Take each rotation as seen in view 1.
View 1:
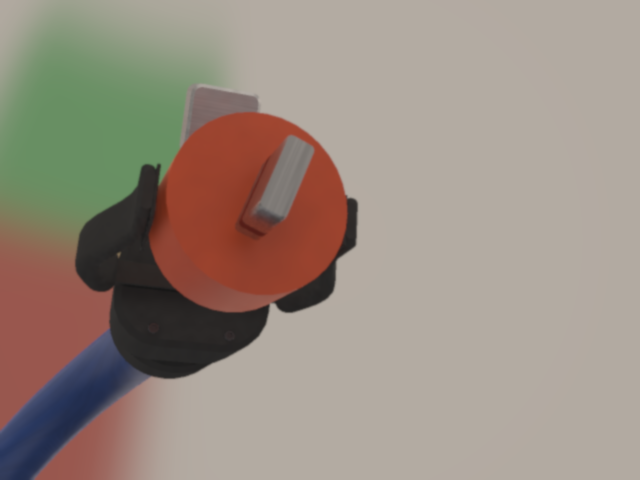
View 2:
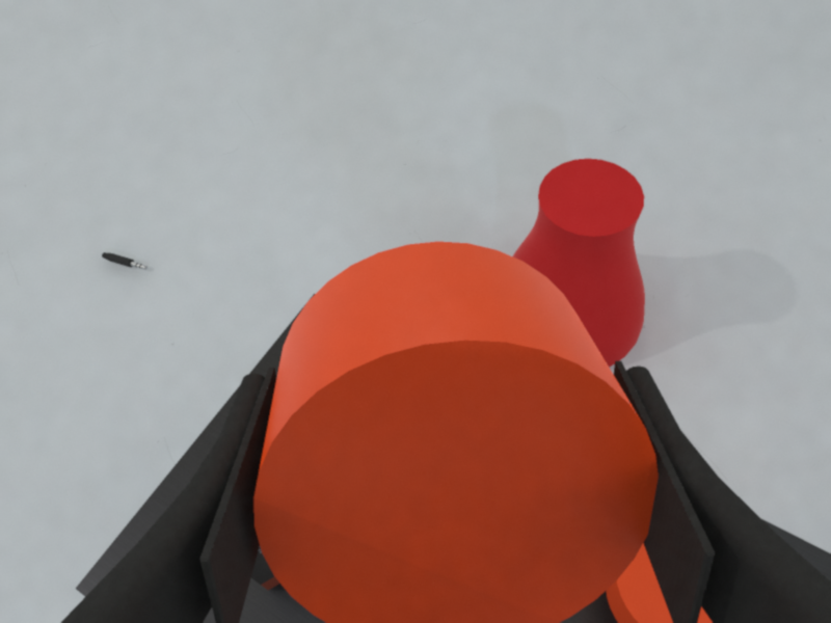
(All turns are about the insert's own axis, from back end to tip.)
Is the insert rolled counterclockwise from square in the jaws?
no

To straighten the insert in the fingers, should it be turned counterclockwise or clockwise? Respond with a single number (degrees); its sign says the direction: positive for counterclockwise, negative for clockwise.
18
